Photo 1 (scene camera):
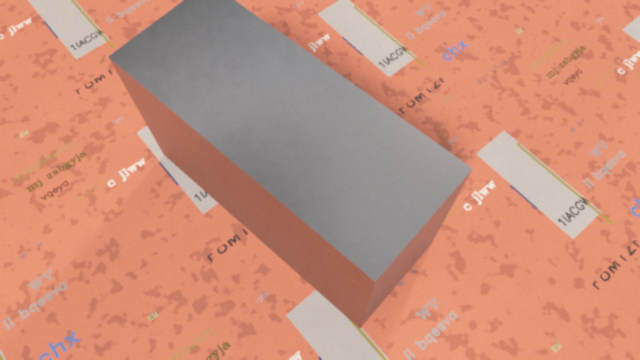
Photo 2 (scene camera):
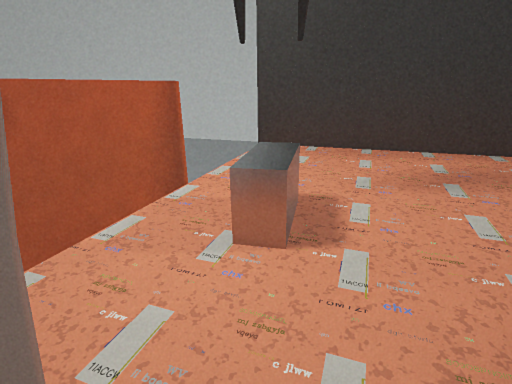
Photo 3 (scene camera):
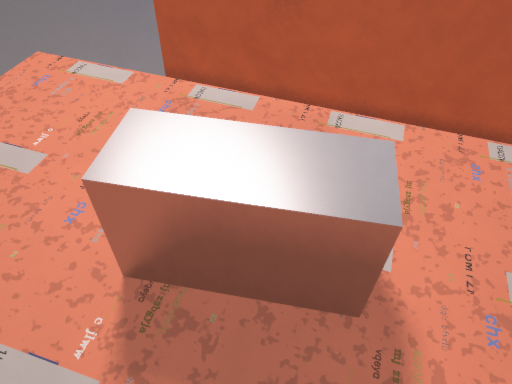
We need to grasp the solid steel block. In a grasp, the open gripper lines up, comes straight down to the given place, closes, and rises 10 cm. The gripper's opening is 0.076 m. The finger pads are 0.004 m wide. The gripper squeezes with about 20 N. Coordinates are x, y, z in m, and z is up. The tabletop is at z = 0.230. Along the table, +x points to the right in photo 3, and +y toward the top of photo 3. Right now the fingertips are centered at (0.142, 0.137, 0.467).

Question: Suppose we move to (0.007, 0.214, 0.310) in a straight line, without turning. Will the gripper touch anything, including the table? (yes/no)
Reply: yes
